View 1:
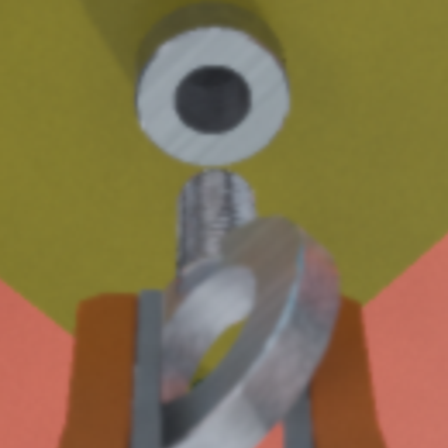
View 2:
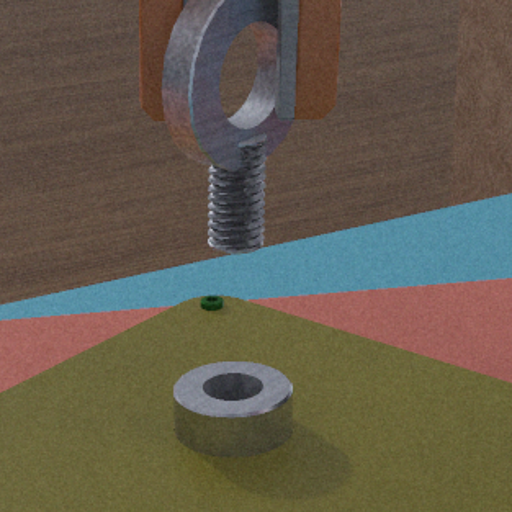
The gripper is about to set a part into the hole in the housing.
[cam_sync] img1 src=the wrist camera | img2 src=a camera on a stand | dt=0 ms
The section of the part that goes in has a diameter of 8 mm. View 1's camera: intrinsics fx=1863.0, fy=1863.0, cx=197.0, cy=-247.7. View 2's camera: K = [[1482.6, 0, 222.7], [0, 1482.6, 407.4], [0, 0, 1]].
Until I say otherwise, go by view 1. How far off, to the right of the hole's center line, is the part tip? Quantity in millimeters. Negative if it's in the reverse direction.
-1

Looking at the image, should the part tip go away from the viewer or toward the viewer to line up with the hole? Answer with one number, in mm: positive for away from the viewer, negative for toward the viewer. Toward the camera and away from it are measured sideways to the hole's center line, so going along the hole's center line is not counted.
1
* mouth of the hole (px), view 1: (212, 100)
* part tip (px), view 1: (216, 200)
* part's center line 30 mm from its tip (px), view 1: (219, 389)
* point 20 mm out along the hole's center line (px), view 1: (222, 195)
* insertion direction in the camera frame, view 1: [-0.04, -0.32, 0.95]
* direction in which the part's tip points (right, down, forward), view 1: [0.00, -0.32, 0.95]
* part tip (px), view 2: (235, 244)
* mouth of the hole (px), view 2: (232, 386)
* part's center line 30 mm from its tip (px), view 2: (240, 29)
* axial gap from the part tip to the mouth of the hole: 23 mm
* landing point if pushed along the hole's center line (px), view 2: (238, 390)
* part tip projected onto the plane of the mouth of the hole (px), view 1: (206, 89)

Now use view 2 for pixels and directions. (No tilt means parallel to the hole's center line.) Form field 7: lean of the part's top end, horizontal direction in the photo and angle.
Right, 2°
